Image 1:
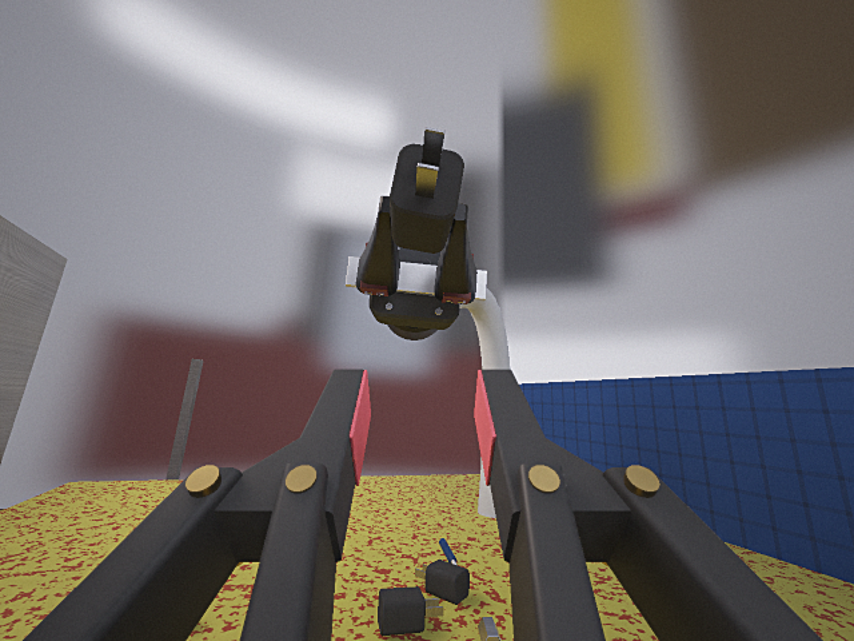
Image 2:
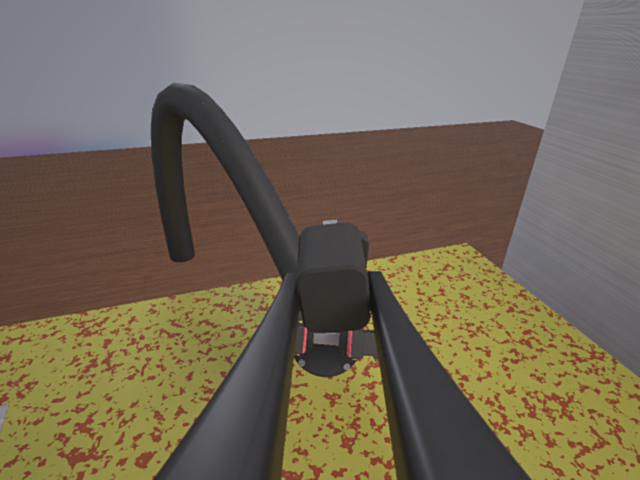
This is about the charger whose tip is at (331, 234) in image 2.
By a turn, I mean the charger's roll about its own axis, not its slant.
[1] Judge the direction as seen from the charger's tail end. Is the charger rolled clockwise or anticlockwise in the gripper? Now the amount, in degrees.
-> Anticlockwise, 5 deg

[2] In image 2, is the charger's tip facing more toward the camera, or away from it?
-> Away

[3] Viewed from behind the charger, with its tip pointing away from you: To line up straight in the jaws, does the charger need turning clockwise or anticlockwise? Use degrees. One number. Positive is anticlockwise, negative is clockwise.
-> -5

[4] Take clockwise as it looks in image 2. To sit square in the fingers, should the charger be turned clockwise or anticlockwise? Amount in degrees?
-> Clockwise, 5 deg
